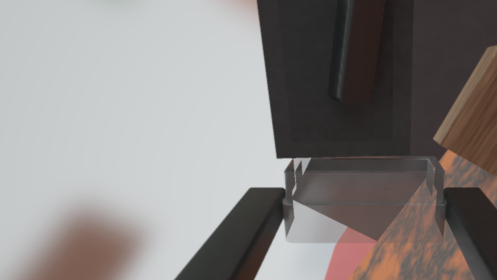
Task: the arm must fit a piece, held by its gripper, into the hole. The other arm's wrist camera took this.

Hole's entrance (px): [364, 163]
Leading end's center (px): [344, 152]
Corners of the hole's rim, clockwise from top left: [301, 158], [427, 158], [434, 169], [294, 169]
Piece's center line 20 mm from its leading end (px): [340, 89]
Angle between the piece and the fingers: 10°
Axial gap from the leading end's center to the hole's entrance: 3.5 mm
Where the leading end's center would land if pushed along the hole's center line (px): [344, 162]
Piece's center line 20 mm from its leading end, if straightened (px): [342, 89]
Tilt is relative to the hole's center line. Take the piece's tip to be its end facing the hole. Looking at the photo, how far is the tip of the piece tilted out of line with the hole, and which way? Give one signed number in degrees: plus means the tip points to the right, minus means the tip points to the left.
2°
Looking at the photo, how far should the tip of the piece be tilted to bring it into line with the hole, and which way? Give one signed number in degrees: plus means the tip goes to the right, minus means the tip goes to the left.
-2°
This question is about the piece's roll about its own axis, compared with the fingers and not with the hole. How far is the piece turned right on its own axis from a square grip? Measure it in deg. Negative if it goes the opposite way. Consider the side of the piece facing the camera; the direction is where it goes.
-18
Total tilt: 2°
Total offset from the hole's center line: 6.9 mm
